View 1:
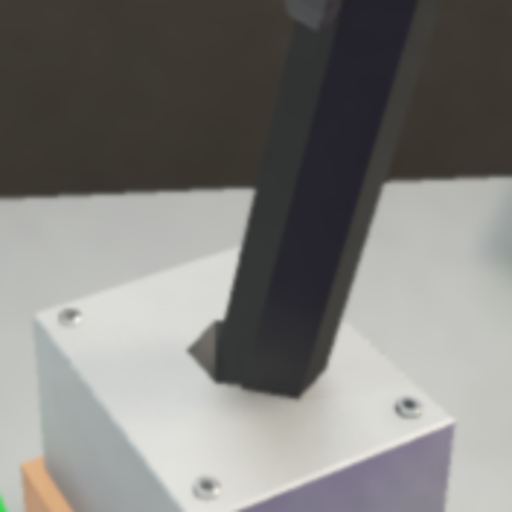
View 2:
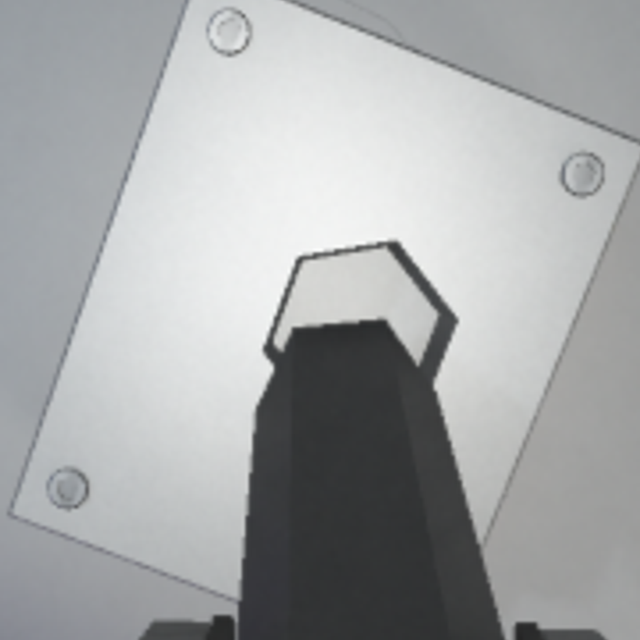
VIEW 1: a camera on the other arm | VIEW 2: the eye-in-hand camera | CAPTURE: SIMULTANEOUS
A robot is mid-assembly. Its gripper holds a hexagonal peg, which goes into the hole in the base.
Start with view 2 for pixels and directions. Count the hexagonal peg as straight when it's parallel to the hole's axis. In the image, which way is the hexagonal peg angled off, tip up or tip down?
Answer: Tip up

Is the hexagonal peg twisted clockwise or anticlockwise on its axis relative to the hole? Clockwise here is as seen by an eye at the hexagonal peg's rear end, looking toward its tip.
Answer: Clockwise

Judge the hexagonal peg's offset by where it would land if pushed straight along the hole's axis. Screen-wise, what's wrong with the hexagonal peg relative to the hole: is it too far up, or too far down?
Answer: It's too far down on the screen.

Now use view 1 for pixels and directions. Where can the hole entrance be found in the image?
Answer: (245, 351)

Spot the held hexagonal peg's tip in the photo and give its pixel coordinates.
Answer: (271, 359)

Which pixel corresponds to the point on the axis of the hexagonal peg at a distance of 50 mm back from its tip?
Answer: (332, 135)

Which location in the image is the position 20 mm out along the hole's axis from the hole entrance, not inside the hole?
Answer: (246, 261)

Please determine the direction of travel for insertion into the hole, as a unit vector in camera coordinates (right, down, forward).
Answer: [0.05, 0.87, 0.49]

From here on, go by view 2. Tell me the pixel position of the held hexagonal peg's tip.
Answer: (345, 401)

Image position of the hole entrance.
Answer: (360, 335)

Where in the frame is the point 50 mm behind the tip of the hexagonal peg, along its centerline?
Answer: (360, 557)

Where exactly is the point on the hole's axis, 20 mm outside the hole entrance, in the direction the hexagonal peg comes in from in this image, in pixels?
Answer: (363, 340)

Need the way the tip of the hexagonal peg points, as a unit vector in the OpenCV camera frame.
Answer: [0.00, -0.41, 0.91]

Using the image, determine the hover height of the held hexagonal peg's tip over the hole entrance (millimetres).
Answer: 2.7 mm

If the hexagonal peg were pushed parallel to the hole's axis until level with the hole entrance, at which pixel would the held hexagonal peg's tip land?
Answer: (345, 399)

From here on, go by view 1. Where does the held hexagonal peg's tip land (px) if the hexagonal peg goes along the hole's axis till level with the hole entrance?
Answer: (271, 371)

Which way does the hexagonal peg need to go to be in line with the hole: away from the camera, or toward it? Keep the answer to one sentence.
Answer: It needs to go away from the camera.

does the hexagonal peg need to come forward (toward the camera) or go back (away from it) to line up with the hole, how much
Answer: back, 5.2 mm

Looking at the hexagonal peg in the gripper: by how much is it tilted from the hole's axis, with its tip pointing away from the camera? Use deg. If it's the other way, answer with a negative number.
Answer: +6

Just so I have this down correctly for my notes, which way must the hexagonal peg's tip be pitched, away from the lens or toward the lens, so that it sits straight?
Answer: Toward

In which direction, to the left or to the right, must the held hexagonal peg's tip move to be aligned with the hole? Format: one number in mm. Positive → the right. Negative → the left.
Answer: -4.7
